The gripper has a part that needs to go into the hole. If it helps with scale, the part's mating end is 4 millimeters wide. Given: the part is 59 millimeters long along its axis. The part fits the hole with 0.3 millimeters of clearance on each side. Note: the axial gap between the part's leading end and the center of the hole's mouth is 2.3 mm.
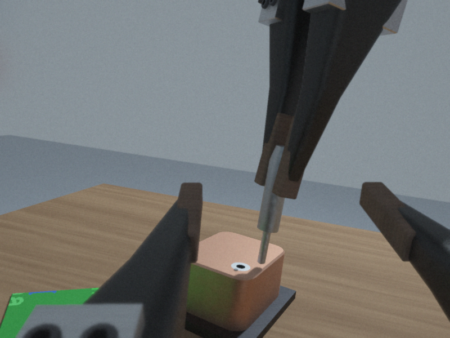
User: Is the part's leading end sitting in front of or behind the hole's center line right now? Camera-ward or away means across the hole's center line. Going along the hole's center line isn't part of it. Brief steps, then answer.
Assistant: Leading end at [260, 263], hole at [240, 266]
Gap along the axis ≈ 2.3 mm
Pushed straight in, it lands at [260, 267]
Its miss has a component of 2.4 px away from the viewer
Scale that way ≈ 0.84 px/mm
Offset = 2.4 / 0.84 = 2.9 mm
Final answer: behind

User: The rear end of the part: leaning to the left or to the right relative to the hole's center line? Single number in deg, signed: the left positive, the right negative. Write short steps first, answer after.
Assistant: Leading end at [260, 263]
50 mm back along its center line: [280, 164]
If it were straight, that would be at [274, 163]
The difference has a component of 5.8 px to the right
At about 2.14 px/mm, that's 5.8 / 2.14 = 2.7 mm
Its rear end leans asin(2.7 / 50) = 3° that way, so its leading end points to the left
Final answer: -3

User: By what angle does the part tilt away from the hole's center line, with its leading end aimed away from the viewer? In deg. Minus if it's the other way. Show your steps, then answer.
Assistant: If it were straight, the part would be seen about 67° from end-on
It's seen about 67° from end-on
Its rear end leans 67 - 67 = 0°
Final answer: 0

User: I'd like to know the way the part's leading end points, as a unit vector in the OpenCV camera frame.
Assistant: [-0.16, 0.97, 0.18]
